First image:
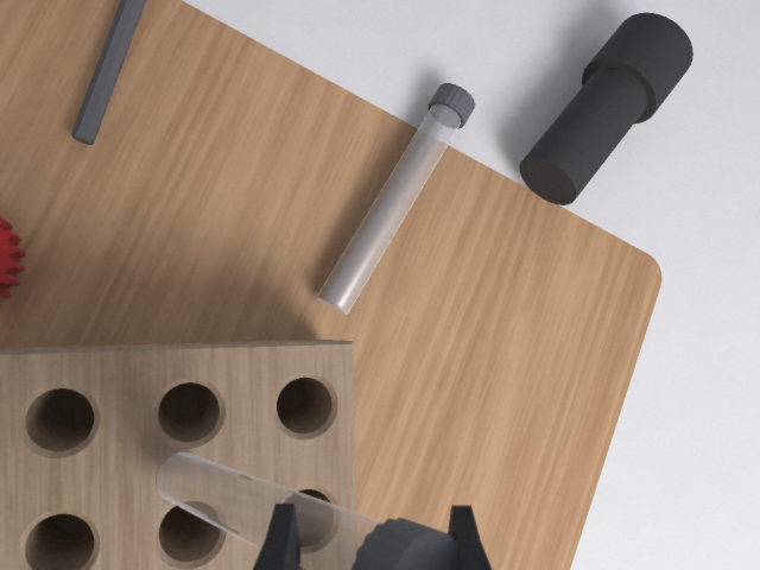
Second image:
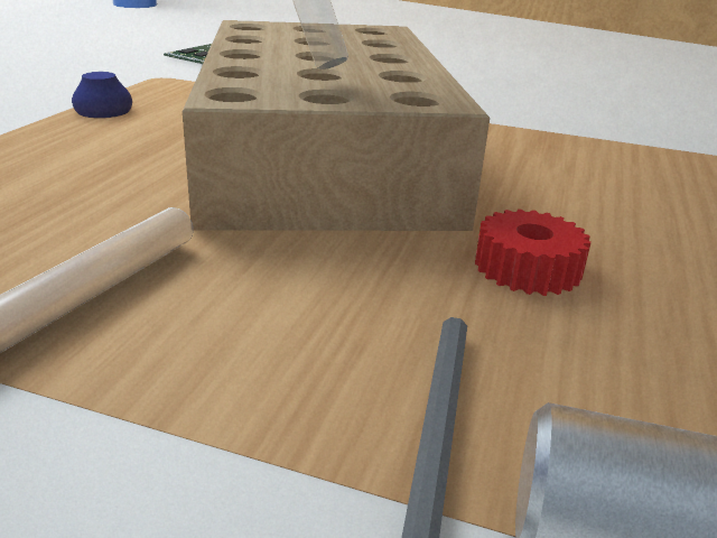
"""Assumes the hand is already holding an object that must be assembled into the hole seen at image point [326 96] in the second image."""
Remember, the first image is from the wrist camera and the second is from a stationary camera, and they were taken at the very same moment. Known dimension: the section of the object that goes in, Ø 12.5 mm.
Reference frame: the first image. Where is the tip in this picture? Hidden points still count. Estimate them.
[178, 476]
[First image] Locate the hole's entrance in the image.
[189, 412]
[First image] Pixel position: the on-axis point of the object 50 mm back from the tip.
[277, 519]
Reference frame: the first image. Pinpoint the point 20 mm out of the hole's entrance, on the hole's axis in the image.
[192, 422]
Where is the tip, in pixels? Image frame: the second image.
[333, 63]
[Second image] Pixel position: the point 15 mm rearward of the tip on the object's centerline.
[319, 22]
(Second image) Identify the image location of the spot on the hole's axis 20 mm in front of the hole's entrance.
[327, 36]
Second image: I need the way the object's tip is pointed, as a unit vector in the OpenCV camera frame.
[0.31, 0.81, 0.49]
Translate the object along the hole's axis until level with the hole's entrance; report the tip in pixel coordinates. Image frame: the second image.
[332, 85]
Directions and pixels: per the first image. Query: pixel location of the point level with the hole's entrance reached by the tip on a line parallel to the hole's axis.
[177, 470]
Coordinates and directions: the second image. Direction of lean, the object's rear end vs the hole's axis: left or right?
left
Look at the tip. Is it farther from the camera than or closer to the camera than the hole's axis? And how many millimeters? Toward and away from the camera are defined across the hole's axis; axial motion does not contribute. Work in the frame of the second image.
farther, 15.2 mm
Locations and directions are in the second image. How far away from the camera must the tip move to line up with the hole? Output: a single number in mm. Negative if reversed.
-15.2
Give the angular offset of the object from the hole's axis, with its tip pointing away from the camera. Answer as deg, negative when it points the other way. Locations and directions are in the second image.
1
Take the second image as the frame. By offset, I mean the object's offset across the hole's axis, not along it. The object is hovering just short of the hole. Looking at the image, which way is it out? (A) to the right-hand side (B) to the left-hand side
A
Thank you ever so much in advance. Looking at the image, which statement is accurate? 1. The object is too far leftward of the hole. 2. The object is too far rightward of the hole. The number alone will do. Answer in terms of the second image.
2
